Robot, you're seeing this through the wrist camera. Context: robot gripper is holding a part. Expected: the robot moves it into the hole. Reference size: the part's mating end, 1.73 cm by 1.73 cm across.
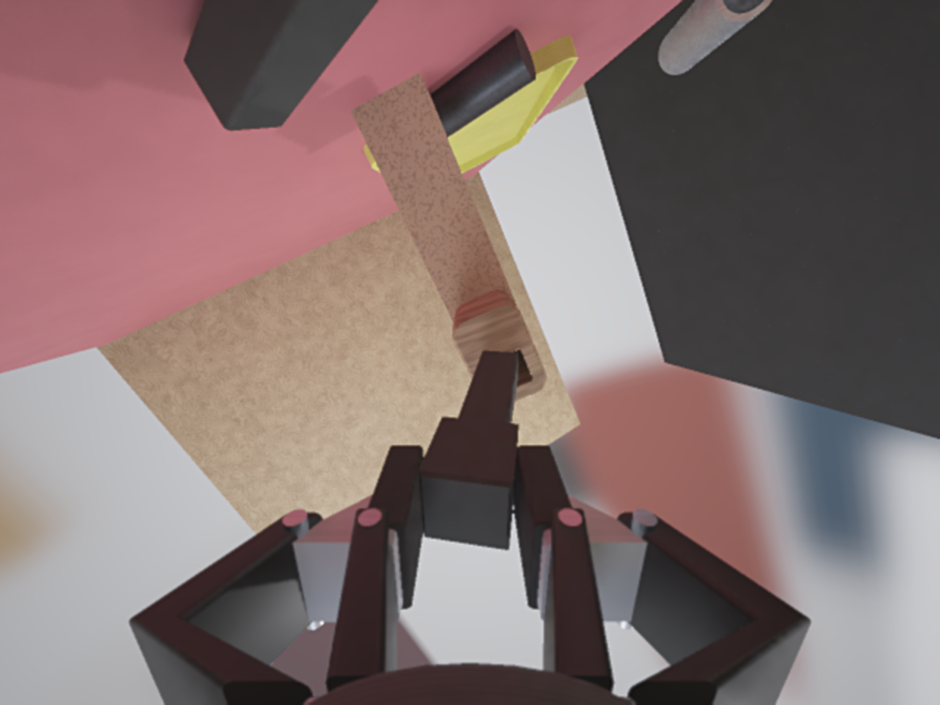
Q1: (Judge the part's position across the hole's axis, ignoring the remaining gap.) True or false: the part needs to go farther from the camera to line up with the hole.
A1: True

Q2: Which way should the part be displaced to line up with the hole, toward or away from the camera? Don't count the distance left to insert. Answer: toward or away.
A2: away

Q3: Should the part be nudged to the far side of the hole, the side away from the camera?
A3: Yes

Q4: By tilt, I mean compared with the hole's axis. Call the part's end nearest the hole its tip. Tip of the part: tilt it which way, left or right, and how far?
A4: 12° to the left

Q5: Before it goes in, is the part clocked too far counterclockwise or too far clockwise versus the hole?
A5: clockwise

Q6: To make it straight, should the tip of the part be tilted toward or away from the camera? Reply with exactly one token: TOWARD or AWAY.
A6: AWAY

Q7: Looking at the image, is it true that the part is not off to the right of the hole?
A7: Yes
